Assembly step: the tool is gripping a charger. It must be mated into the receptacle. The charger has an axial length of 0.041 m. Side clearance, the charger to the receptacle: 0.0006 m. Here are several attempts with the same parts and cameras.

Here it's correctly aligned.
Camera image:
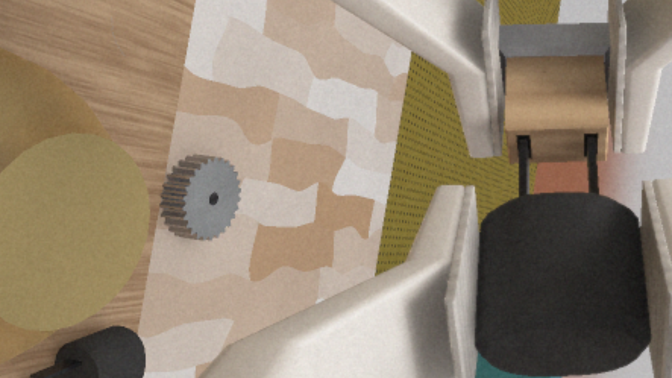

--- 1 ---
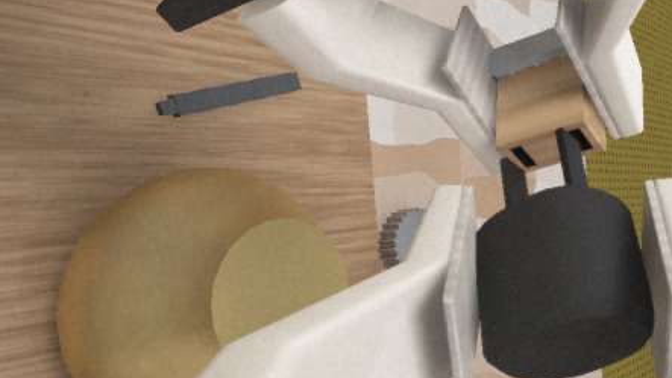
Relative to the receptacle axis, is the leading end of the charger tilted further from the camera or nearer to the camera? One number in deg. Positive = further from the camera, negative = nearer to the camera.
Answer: 2
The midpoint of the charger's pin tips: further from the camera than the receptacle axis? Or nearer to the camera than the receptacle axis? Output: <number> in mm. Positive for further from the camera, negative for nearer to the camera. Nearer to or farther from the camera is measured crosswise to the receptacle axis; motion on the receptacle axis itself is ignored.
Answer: -5
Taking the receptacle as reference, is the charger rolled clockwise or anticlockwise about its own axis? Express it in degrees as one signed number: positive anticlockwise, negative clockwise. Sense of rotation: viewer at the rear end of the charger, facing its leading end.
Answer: 8
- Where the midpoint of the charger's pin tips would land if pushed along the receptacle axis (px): (538, 133)

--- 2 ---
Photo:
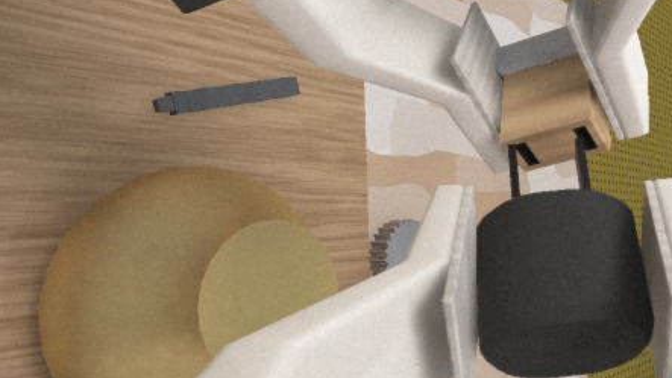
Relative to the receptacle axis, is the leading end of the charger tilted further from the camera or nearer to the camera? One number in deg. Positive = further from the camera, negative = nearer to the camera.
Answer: 1
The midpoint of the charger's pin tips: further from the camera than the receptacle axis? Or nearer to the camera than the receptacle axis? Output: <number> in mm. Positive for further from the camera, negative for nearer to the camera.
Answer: -4
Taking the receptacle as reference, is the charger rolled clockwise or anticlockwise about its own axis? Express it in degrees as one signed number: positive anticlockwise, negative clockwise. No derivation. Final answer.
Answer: -22
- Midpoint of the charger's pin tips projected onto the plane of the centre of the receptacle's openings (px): (546, 134)

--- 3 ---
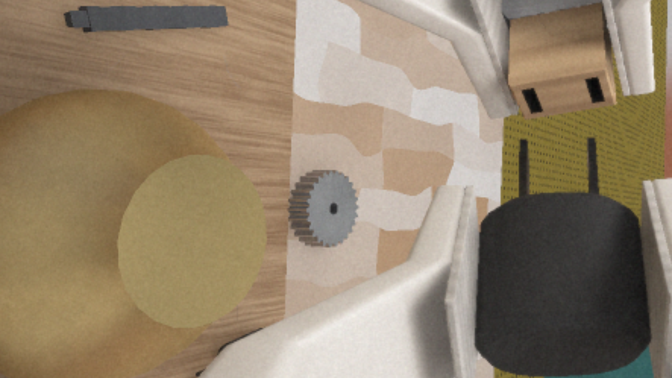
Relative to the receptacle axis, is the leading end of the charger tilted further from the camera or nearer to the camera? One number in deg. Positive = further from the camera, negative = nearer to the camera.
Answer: 0
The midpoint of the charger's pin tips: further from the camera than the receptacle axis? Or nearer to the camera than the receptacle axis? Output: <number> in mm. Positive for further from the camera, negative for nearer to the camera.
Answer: 2
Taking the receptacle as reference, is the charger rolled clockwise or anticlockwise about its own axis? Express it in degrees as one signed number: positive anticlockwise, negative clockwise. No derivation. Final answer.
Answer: -13
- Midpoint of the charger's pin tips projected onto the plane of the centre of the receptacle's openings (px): (556, 102)

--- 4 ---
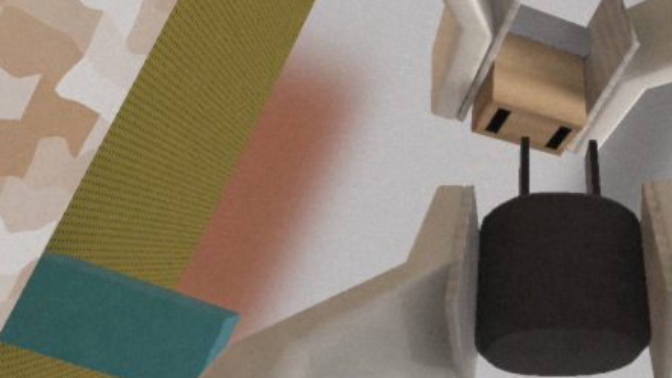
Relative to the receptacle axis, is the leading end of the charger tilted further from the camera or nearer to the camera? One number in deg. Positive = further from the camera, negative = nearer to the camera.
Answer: 0
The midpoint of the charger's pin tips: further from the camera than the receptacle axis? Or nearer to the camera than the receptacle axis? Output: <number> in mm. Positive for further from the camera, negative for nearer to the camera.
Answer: 1
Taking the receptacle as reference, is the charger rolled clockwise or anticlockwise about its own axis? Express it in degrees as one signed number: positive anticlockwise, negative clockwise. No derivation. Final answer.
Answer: 20
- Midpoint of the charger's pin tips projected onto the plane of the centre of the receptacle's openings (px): (557, 132)
